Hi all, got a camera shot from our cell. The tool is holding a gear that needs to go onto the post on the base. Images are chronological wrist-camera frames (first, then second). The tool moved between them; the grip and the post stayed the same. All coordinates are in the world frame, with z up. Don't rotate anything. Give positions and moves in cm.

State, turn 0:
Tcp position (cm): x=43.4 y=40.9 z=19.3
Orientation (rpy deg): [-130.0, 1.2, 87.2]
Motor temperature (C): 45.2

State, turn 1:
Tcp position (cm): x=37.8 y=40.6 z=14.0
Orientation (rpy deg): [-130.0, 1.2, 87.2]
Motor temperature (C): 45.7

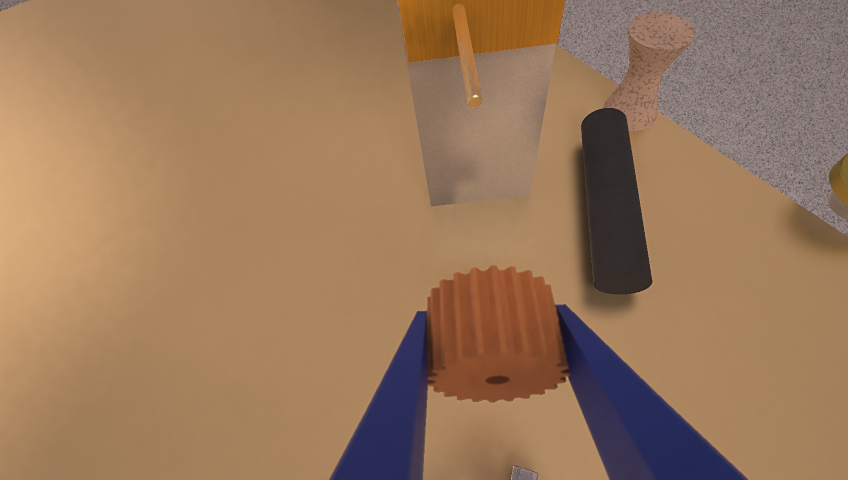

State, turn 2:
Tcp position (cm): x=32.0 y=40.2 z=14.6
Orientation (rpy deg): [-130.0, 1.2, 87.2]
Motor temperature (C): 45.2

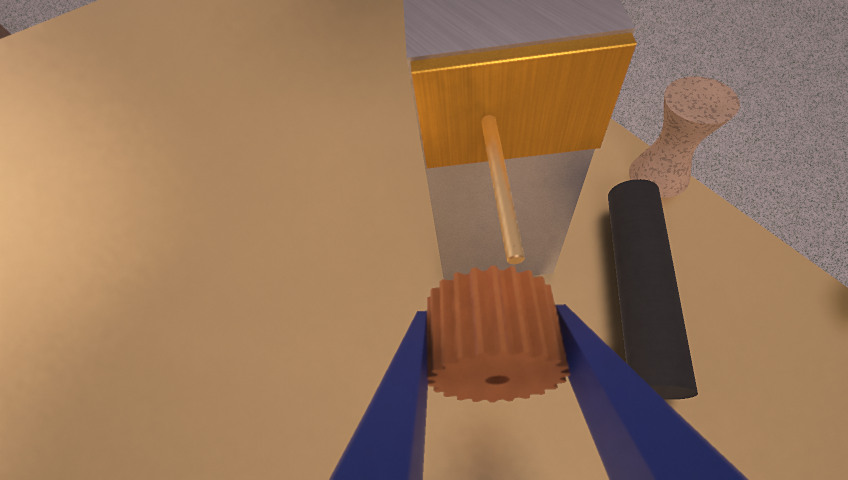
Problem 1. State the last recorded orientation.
[-130.0, 1.2, 87.2]
